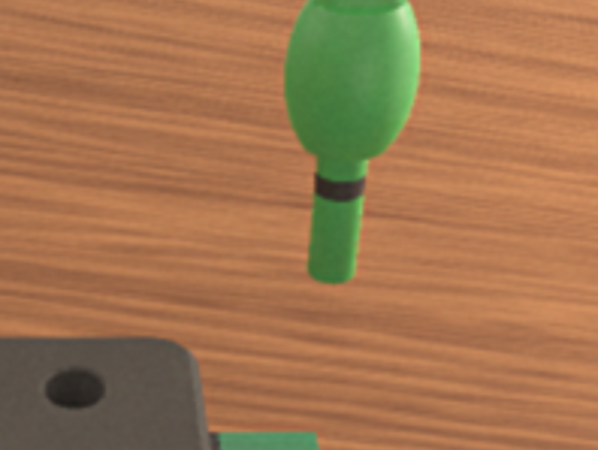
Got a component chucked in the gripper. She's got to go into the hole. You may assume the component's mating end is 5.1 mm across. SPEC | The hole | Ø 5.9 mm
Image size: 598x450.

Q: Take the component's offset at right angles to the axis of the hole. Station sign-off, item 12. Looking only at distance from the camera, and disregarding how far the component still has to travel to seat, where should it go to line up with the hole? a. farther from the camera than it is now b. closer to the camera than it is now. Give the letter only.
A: b
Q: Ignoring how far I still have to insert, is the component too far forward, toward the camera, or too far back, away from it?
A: It's too far back.
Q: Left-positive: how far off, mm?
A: -24.7 mm
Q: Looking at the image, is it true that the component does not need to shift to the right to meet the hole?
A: Yes
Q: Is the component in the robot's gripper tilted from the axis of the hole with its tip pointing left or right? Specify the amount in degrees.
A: Right, 2.6°
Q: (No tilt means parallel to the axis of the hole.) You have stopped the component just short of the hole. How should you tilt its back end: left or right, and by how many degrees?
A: Right, 2.6°
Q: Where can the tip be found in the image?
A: [330, 272]
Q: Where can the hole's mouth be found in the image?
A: [74, 387]
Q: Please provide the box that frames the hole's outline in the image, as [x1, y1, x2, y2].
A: [44, 368, 104, 406]
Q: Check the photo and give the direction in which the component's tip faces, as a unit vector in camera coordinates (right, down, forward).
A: [0.05, 0.81, 0.58]
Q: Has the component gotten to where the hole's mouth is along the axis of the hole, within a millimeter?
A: Yes
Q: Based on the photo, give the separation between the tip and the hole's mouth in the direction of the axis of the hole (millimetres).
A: 0.4 mm
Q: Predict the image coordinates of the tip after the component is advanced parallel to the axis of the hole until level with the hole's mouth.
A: [330, 275]
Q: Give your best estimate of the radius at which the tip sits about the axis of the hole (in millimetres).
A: 33.7 mm
